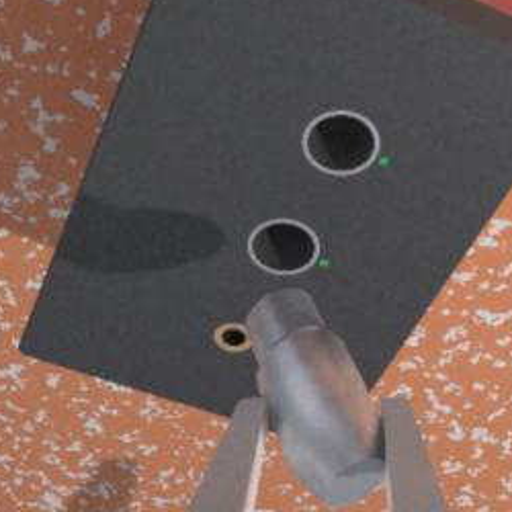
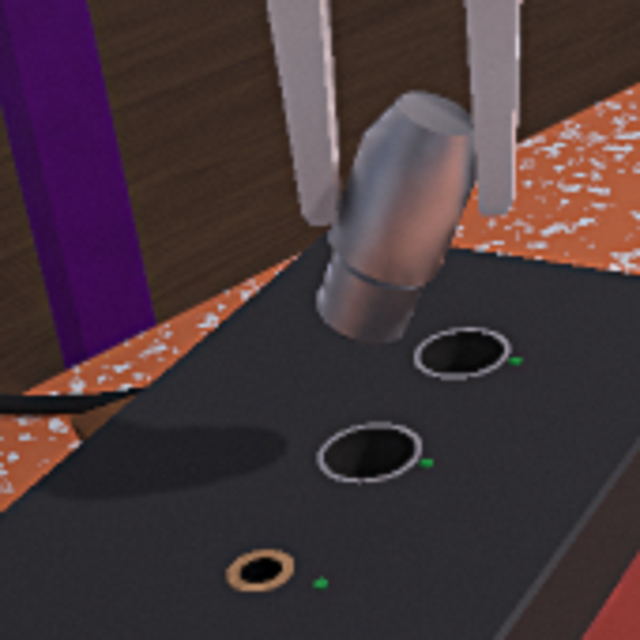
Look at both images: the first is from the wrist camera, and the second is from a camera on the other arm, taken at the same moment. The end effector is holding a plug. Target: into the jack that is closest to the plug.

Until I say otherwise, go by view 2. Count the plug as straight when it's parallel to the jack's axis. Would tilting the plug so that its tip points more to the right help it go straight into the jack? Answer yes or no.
yes
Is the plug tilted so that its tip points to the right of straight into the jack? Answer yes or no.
no
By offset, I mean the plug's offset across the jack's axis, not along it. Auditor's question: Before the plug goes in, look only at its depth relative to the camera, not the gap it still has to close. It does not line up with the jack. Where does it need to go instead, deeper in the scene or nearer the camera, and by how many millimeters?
Nearer the camera, 3.2 mm
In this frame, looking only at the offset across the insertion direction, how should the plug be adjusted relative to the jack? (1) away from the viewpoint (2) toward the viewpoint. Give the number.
2
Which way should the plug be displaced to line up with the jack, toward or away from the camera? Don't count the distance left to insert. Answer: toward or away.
toward
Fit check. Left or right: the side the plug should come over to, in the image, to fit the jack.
Left
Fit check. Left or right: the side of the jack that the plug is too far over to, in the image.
Right
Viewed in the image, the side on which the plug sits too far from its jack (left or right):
Right
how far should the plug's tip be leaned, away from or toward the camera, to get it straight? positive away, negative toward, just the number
-7.6°
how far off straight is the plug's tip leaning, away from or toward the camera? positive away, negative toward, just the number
+7.6°
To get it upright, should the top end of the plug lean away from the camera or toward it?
away
